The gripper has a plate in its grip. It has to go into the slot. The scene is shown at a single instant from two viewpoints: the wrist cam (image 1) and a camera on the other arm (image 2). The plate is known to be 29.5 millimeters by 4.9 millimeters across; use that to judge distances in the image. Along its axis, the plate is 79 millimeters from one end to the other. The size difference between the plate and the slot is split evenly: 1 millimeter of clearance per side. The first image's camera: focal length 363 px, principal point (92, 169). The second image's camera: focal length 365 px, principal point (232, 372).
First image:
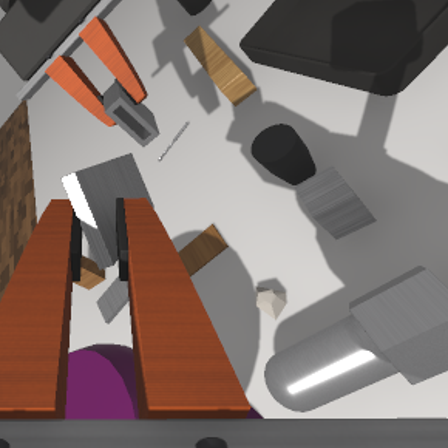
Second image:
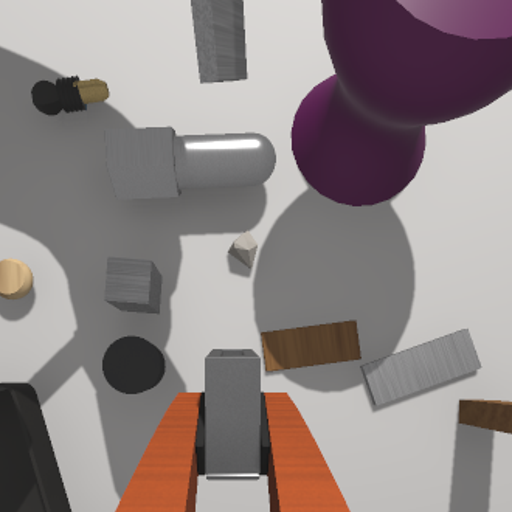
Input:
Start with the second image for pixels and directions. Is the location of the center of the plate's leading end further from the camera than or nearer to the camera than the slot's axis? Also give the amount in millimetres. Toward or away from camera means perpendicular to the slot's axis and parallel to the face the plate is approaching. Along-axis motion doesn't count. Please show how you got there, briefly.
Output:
The second image: tip at (226, 81), slot at (232, 352)
The first image: tip at (138, 181), slot at (132, 123)
Let g be the gap along the axis, d the offset away from the second image's camera, and s the offset to the right in the second image
s ≈ -1.6 mm
In the second image it looks 75.8 mm out along the axis: 1.0 g + 0.06 d = 75.8
In the first image it looks 28.8 mm out along the axis: 0.45 g + 0.75 d + 0.49 s = 28.8
Solving: g = 76.2 mm, d = -6.3 mm
=> Nearer, 6.3 mm
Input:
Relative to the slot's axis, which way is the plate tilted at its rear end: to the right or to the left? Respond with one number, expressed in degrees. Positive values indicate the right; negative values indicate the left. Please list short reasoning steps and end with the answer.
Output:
Tip at (226, 81)
10 mm back along its center line: (222, 32)
If it were straight, that would be at (226, 42)
The difference has a component of 3.6 px to the left
At about 3.7 px/mm, that's 3.6 / 3.7 = 1.0 mm
Its rear end leans asin(1.0 / 10) = 6° that way, so its tip points to the right
=> -6
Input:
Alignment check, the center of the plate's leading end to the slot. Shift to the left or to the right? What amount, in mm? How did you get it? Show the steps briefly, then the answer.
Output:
Tip at (226, 81), slot at (232, 352)
Gap along the axis ≈ 76.4 mm
Pushed straight in, it lands at (227, 353)
Its miss has a component of 5.0 px to the left
Scale that way ≈ 3.18 px/mm
Offset = 5.0 / 3.18 = 1.6 mm
=> Right, 1.6 mm
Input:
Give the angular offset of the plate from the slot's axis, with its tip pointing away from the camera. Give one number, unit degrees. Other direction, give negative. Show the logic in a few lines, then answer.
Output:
If it were straight, the plate would be seen about 122° from end-on
It's seen about 91° from end-on
Its rear end leans 122 - 91 = 31° nearer to the camera, so its tip points further from the camera
=> +31
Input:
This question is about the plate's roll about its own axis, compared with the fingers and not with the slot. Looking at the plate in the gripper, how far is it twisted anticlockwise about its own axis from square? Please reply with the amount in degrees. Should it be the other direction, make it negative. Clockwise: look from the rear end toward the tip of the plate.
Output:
+23
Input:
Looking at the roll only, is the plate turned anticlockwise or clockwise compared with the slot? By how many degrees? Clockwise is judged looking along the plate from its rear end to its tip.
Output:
Clockwise, 18°
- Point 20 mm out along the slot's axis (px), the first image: (135, 137)
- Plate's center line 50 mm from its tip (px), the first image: (112, 201)
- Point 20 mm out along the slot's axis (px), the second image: (232, 289)
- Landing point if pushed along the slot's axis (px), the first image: (127, 115)
